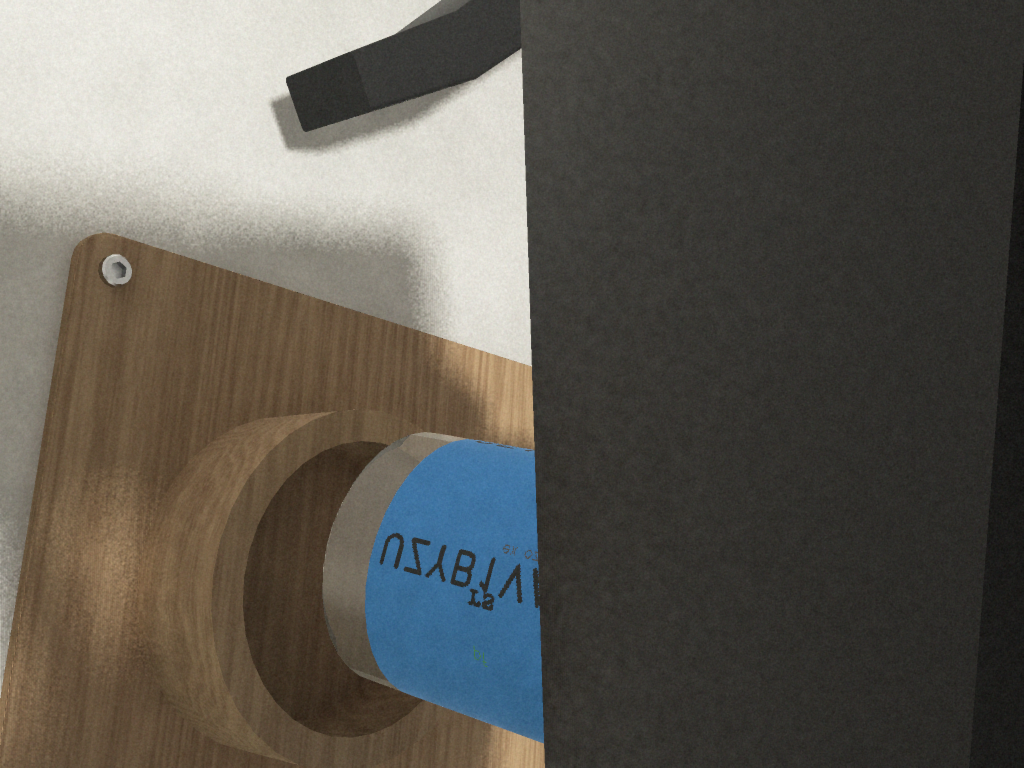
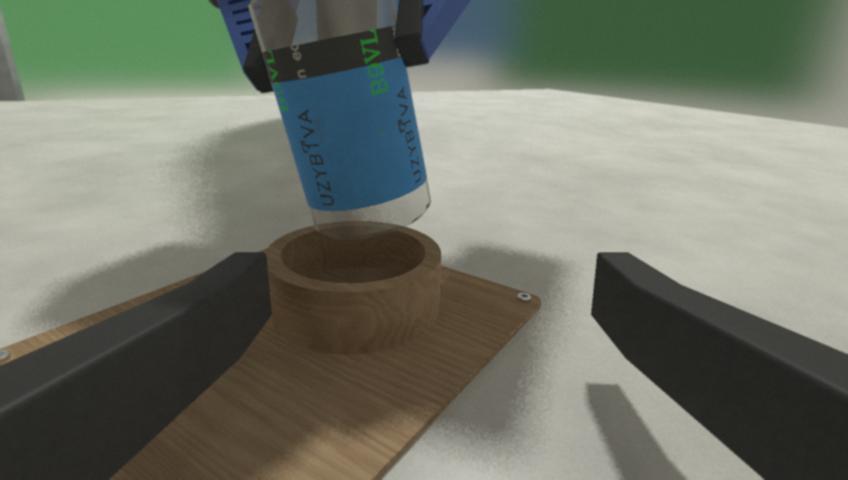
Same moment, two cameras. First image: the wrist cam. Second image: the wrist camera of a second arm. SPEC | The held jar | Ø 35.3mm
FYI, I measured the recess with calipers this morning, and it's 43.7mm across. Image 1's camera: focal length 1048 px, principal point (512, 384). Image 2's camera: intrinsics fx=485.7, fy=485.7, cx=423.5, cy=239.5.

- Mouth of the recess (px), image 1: (366, 586)
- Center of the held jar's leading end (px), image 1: (402, 553)
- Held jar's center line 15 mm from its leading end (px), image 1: (487, 575)
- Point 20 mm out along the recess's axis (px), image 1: (461, 593)
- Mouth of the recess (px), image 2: (354, 250)
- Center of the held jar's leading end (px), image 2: (374, 216)
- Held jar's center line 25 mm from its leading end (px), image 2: (354, 134)
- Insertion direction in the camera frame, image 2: [-0.03, 0.93, 0.38]
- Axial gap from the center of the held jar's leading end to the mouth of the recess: 11.1 mm
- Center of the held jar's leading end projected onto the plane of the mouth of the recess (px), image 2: (374, 250)
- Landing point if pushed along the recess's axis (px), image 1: (351, 551)
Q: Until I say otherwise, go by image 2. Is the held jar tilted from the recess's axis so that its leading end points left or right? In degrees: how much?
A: 13° right
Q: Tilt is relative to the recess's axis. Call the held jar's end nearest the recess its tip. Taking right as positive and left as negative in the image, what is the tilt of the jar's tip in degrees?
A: 13°
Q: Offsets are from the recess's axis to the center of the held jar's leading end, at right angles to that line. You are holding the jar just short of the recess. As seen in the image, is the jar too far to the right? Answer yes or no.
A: Yes
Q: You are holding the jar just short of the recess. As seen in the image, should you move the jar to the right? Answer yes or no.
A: No
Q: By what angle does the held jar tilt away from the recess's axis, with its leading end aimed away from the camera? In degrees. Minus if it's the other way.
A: 1
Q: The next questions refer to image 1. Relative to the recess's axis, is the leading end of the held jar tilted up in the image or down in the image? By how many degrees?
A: 9° up
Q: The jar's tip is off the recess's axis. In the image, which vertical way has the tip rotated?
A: Up
